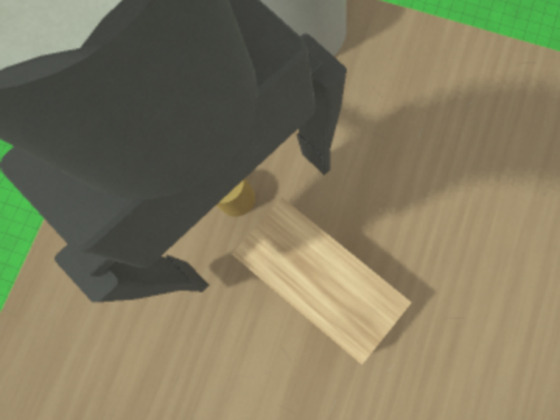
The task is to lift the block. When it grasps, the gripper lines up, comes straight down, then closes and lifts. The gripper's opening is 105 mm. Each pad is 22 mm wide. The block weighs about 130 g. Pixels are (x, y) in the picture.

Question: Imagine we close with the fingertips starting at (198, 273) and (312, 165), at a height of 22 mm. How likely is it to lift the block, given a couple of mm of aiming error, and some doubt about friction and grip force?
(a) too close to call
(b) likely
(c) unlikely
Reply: c
